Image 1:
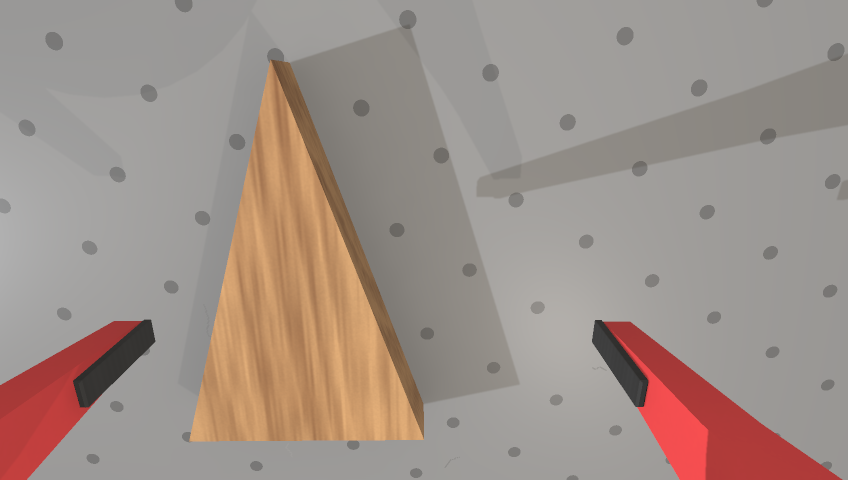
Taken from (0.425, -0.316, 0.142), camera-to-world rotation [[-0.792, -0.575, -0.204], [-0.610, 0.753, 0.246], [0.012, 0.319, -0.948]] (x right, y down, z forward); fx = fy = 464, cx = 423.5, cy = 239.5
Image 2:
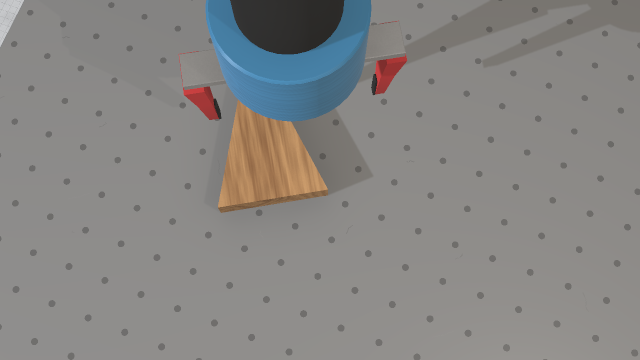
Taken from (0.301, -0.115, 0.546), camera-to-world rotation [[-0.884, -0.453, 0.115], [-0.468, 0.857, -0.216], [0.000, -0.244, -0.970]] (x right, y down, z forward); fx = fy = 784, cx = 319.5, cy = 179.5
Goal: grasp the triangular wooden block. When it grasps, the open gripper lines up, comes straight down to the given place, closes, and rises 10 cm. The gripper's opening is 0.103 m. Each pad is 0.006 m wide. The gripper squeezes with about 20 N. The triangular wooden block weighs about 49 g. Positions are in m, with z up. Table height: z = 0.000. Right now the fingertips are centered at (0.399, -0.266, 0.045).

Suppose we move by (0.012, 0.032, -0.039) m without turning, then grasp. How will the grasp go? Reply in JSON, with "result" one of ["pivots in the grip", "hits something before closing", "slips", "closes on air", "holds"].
{"result": "holds"}

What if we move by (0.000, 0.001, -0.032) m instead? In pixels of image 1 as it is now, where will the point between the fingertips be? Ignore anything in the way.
(382, 279)

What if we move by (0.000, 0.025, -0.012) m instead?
(324, 373)

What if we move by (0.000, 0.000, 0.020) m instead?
(365, 383)
